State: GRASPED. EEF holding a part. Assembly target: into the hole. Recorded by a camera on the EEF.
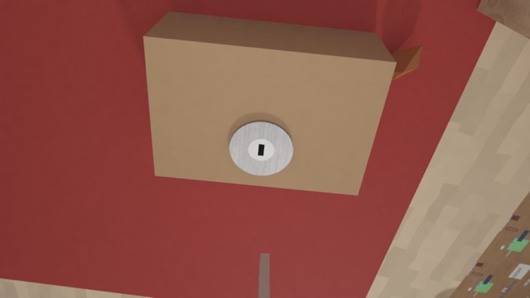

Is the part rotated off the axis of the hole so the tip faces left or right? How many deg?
Left, 1.2°

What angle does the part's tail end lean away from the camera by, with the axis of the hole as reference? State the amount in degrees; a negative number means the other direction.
-10.7

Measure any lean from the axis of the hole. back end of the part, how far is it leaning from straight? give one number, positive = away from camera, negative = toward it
-10.7°

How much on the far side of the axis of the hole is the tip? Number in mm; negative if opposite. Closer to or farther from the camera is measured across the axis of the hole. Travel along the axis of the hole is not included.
0.3

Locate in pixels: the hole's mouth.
(261, 150)

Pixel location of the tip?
(264, 255)

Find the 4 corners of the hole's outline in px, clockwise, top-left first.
(258, 143), (264, 144), (263, 156), (257, 155)

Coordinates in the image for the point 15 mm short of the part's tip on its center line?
(263, 287)

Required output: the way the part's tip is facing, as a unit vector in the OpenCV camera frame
[0.01, -0.38, 0.92]

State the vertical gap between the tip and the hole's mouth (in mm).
64.8 mm

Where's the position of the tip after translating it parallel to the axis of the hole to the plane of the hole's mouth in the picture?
(269, 151)
